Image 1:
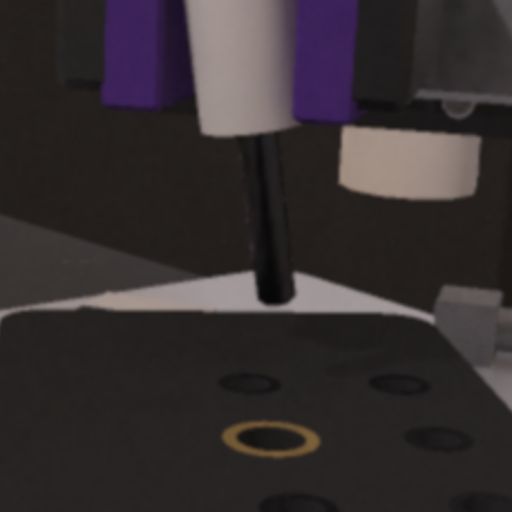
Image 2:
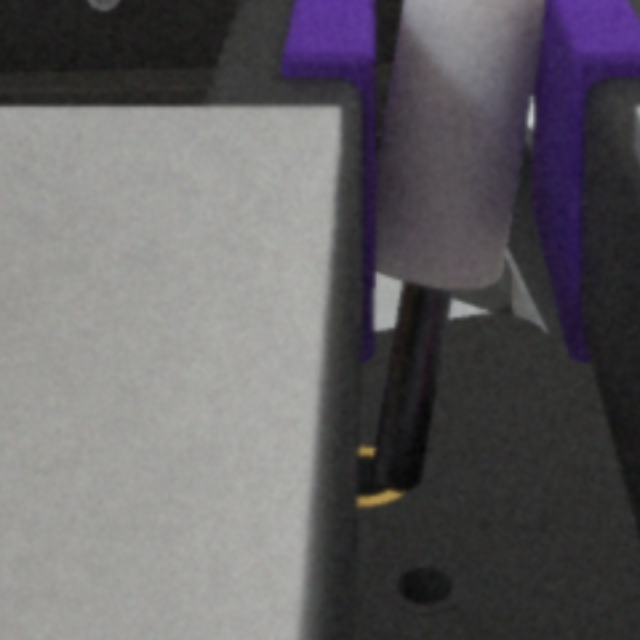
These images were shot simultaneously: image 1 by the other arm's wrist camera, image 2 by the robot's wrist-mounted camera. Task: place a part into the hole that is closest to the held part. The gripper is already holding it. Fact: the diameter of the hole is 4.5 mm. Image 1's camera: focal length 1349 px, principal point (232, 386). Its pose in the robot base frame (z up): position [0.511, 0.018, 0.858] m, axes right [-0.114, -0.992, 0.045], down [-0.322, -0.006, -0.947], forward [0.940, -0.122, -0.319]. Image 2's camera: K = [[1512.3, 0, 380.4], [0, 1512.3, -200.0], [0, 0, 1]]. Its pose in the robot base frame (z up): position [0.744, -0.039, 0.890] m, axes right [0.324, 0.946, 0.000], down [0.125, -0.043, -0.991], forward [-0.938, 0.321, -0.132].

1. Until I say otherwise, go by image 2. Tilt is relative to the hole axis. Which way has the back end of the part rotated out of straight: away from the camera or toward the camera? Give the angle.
Away from the camera, 3°
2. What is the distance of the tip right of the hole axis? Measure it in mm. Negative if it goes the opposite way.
-2.4
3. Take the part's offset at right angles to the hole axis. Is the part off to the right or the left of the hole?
It's off to the left.
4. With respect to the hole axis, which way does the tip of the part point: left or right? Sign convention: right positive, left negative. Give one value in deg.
-9
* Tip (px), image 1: (277, 302)
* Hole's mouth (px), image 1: (249, 383)
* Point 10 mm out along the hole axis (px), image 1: (254, 289)
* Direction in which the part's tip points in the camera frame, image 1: [0.12, 0.93, 0.33]
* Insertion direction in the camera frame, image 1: [-0.04, 0.95, 0.32]
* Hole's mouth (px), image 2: (424, 586)
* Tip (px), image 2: (394, 482)
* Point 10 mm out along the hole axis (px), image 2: (425, 467)
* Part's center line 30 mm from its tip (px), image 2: (458, 107)
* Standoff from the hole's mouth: 8.8 mm
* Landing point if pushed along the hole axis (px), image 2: (394, 588)
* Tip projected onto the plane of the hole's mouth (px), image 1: (272, 385)
